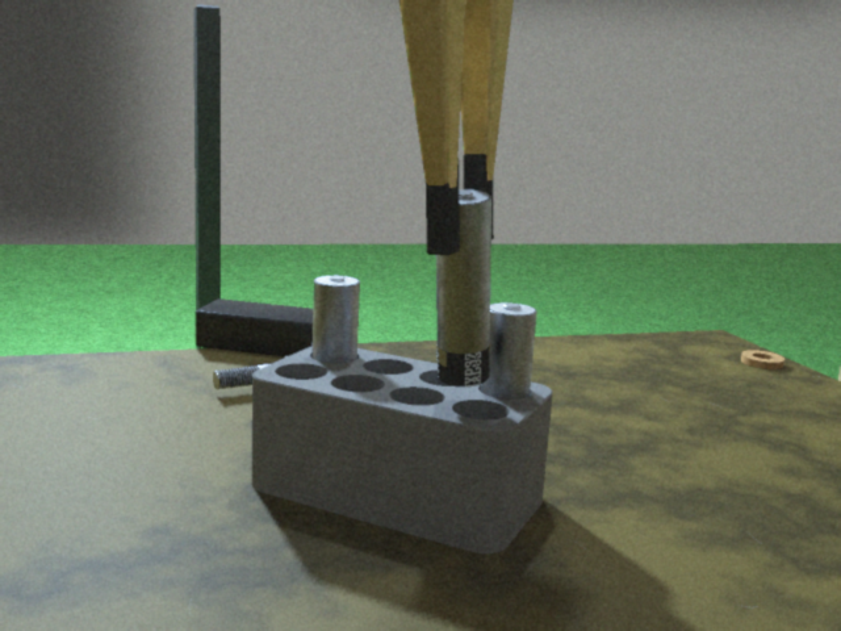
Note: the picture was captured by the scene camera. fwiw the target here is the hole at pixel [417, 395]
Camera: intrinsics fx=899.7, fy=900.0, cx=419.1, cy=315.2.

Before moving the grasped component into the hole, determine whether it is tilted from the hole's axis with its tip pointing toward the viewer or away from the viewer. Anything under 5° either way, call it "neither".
away
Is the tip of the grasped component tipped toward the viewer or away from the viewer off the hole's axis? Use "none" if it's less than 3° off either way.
away
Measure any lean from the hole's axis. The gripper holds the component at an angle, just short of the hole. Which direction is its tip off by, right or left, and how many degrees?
Right, 4 degrees
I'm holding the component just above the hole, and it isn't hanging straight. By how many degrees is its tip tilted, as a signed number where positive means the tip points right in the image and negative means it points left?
4°
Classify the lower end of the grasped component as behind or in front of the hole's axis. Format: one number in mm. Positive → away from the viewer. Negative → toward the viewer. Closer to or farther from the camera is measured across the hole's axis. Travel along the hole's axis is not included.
-5.0
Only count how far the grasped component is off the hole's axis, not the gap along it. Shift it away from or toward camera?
Away
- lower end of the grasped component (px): (463, 376)
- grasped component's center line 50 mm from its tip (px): (463, 240)
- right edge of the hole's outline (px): (445, 397)
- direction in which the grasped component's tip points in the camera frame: [0.02, 0.92, 0.39]
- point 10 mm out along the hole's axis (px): (418, 369)
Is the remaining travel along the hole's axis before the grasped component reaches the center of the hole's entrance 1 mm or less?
no
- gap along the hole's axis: 10.3 mm
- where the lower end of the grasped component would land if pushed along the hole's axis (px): (461, 403)
